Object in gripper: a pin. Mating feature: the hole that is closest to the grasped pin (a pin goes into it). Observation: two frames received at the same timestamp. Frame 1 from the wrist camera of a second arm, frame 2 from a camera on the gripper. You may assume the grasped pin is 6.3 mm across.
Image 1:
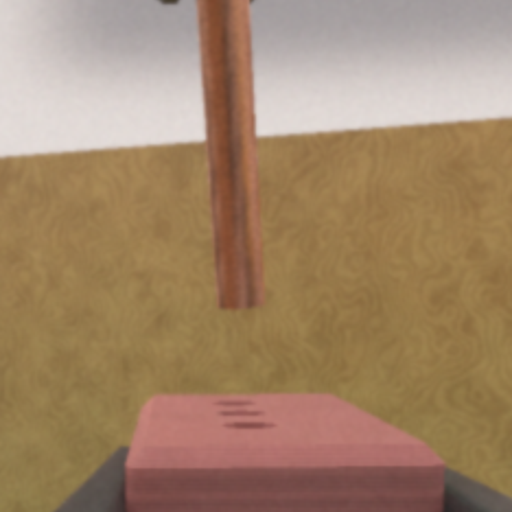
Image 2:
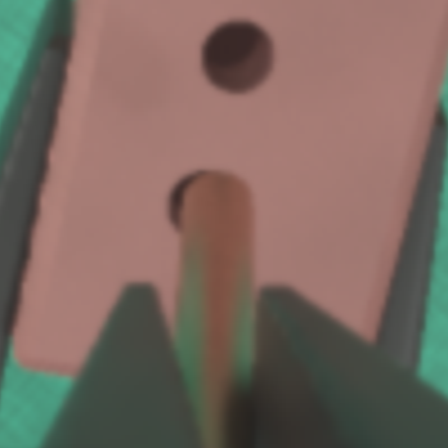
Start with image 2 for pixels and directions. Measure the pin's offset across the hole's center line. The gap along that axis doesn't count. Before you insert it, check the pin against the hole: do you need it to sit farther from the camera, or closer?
Farther
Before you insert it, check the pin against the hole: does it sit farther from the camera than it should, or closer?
Closer
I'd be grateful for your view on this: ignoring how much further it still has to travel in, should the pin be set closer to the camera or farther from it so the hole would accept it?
farther
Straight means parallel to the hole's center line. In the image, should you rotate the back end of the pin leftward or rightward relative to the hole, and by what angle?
Rightward, 7.8°
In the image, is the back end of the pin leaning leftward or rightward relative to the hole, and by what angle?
Leftward, 7.8°
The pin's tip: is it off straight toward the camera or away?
Toward, by 4.6°.
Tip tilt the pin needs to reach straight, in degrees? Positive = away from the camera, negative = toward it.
+4.6°
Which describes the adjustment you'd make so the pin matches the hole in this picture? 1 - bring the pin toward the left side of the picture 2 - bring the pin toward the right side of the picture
1
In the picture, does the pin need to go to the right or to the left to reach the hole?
It needs to go to the left.
